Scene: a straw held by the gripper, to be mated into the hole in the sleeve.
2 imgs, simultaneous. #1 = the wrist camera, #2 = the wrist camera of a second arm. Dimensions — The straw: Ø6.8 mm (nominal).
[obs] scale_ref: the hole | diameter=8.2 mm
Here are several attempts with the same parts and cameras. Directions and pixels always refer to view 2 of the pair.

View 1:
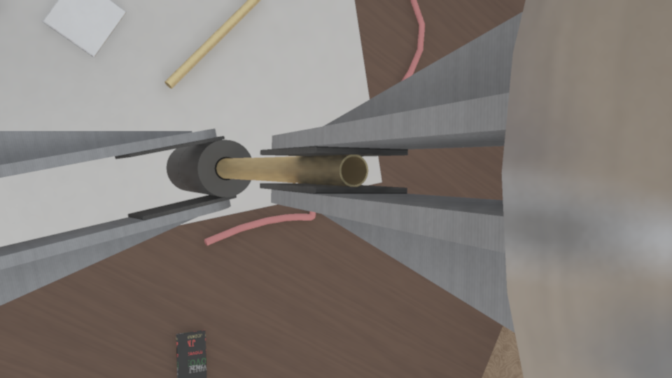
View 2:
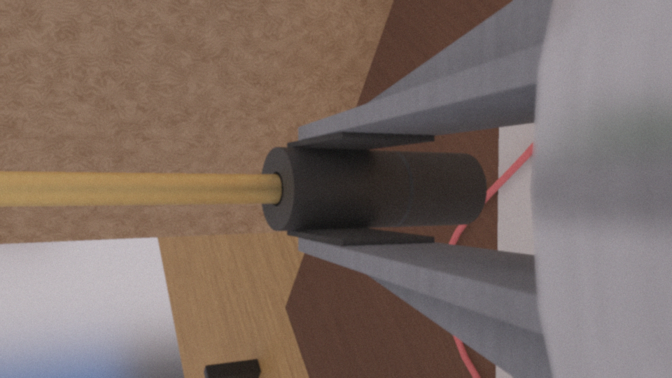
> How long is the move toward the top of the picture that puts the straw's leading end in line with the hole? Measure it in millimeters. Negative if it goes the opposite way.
0
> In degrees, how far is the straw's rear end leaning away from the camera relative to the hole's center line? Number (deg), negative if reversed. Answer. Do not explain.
0.0
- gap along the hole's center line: 0 mm

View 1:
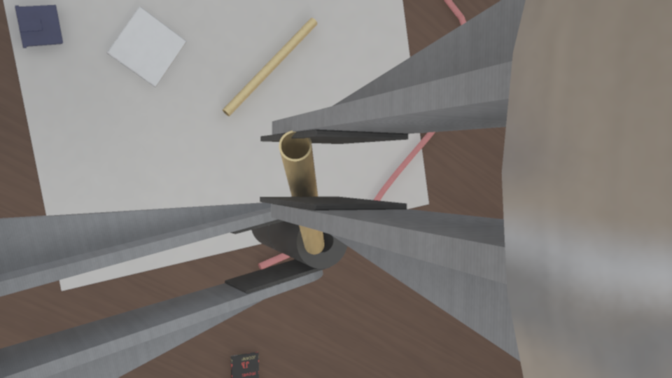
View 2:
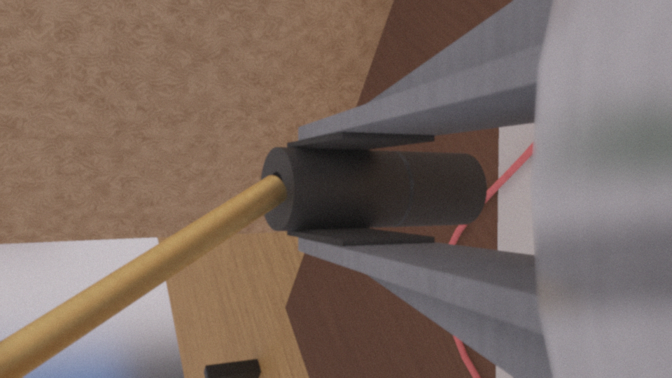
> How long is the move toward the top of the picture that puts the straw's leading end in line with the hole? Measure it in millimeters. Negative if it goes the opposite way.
0
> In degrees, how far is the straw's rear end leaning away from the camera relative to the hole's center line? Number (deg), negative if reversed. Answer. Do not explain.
-20.4
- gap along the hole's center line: 2 mm

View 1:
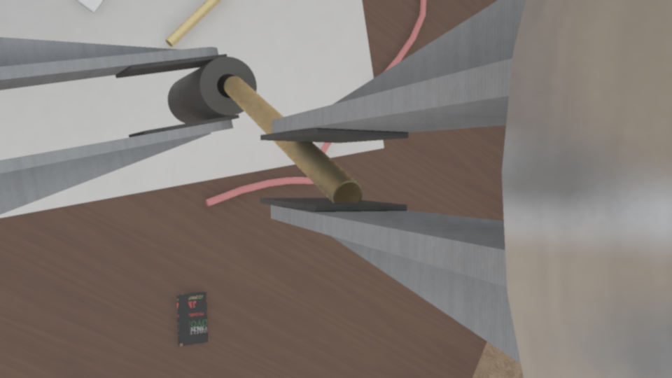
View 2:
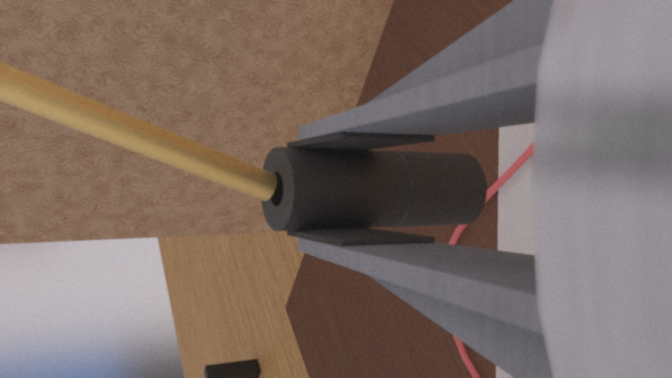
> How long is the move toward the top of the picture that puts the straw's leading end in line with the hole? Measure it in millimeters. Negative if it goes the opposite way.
0
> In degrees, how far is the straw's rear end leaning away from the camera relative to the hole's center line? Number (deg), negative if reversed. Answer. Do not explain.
-5.4
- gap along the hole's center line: 1 mm

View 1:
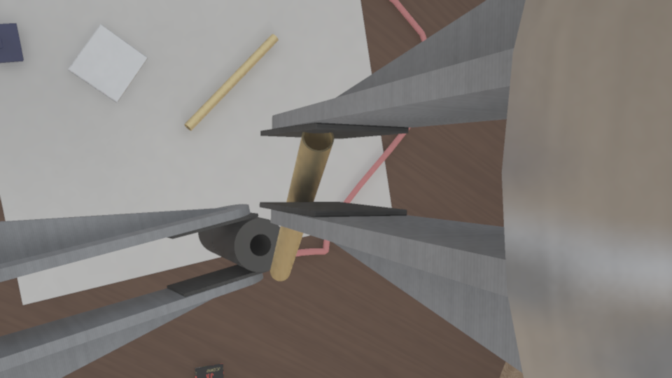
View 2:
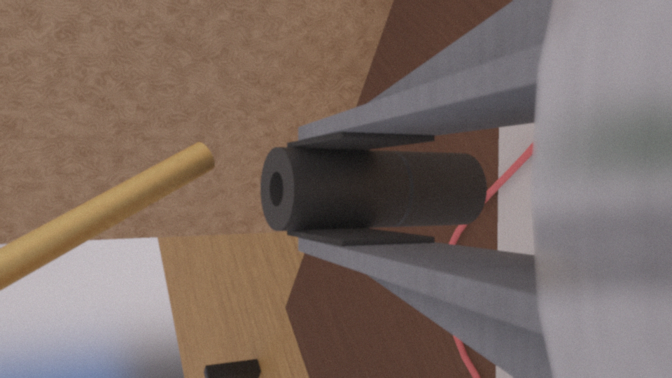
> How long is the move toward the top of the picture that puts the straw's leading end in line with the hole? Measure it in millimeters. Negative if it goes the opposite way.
-7
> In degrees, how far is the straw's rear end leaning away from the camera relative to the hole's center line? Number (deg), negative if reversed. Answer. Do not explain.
-10.2
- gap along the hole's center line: 17 mm
